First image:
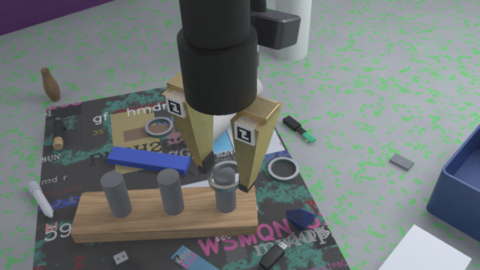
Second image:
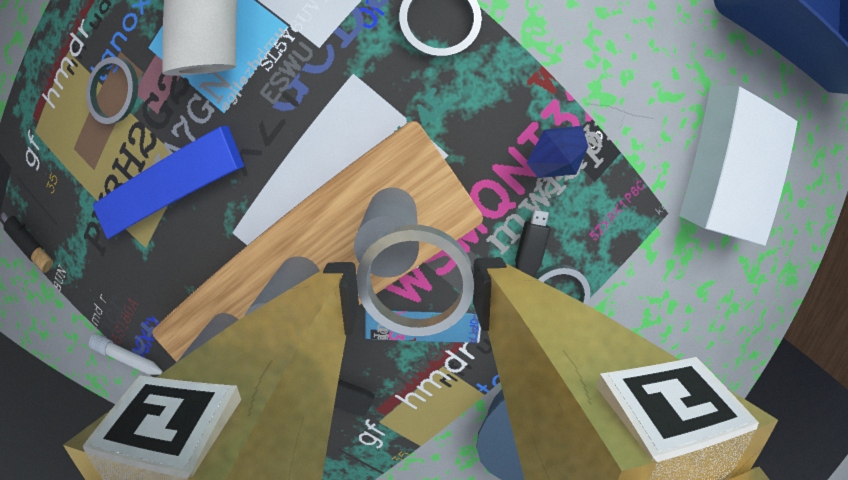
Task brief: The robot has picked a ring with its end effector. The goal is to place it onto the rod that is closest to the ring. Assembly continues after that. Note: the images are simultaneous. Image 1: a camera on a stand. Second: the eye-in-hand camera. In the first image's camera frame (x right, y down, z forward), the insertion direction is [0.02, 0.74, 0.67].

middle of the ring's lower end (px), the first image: (227, 178)
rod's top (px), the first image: (224, 173)
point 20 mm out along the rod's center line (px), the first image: (223, 159)
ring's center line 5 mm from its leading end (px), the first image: (226, 174)
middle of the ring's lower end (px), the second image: (416, 278)
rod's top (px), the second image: (386, 247)
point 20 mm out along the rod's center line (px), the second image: (382, 271)
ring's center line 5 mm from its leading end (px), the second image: (414, 285)
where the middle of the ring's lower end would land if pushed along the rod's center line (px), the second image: (415, 270)
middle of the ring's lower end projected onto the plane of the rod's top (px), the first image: (227, 183)

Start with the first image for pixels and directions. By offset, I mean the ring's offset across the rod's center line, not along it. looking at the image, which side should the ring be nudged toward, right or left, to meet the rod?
left

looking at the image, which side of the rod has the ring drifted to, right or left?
right

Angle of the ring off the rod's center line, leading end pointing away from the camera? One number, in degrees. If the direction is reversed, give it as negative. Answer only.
-3

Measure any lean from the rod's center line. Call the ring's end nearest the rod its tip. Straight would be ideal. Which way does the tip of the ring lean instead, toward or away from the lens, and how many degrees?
Toward the lens, 3°

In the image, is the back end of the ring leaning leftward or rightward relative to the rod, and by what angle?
Leftward, 7°

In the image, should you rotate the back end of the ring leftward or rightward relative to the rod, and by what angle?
Rightward, 7°

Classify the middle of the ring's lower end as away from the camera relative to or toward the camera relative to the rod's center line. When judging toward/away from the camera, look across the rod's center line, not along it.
toward

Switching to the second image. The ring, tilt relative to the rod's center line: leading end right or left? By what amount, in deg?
right, 7°

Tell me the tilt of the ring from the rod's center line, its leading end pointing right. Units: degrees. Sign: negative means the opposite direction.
7
